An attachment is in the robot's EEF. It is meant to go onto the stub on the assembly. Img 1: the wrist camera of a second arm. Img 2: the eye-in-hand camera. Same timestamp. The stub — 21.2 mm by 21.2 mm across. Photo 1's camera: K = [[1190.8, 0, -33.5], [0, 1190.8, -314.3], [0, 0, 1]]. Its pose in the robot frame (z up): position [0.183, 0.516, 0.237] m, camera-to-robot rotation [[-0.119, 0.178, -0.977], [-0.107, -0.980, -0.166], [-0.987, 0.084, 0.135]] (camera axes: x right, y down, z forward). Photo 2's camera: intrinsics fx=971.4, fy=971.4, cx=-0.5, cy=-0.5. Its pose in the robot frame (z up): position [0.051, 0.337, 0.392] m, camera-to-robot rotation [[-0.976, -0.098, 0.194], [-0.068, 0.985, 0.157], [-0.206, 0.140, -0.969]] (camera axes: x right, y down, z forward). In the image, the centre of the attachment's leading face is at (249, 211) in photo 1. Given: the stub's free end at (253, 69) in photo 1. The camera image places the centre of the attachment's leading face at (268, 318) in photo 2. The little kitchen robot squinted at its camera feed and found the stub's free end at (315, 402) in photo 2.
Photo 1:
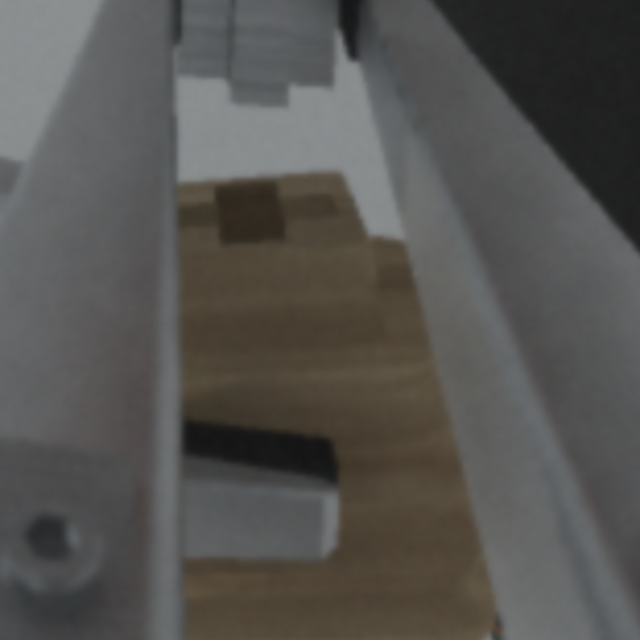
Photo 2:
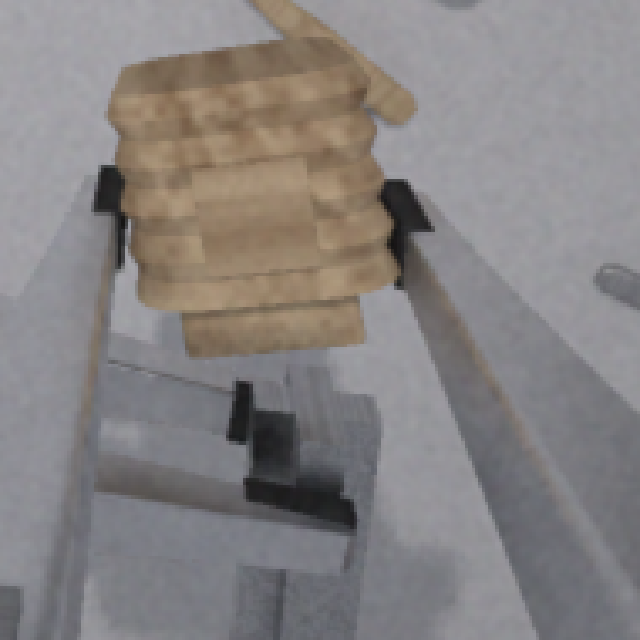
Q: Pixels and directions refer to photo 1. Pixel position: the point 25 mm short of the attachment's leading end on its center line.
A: (279, 402)

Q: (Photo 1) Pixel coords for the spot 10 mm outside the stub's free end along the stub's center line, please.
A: (250, 135)

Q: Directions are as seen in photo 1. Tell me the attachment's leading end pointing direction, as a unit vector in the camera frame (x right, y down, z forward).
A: [-0.13, -0.99, 0.10]

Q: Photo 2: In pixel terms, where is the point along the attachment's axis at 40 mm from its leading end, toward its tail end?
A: (231, 91)

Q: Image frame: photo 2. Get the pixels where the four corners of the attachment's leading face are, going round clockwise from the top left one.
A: (186, 296), (339, 280), (368, 345), (186, 361)

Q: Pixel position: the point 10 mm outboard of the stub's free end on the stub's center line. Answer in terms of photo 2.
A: (321, 352)

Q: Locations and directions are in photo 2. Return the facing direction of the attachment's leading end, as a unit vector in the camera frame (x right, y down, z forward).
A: [0.17, 0.98, 0.04]

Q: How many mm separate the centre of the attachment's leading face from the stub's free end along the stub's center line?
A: 16 mm

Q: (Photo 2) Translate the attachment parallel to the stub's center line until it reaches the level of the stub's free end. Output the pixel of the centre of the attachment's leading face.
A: (261, 397)

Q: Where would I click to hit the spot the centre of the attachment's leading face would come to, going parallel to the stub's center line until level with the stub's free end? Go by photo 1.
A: (254, 101)

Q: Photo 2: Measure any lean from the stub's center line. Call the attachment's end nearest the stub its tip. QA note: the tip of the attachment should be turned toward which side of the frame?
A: Left

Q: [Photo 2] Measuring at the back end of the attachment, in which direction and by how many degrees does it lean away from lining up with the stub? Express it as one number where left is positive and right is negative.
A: +14°

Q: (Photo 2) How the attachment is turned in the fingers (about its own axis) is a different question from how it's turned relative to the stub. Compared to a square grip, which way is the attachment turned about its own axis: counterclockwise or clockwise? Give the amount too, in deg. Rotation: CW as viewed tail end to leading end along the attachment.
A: clockwise, 1 degree

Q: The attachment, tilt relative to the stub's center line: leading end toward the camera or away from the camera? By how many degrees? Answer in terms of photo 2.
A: toward, 8 degrees

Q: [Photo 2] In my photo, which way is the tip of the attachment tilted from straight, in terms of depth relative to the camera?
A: Toward the camera

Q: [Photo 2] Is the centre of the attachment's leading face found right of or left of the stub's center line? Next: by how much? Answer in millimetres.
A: left, 9 mm

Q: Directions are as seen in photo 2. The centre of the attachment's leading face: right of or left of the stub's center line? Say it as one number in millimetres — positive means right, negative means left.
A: -9

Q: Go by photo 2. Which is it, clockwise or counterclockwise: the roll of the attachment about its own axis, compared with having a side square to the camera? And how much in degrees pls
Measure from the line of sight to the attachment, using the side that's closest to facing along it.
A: counterclockwise, 1 degree
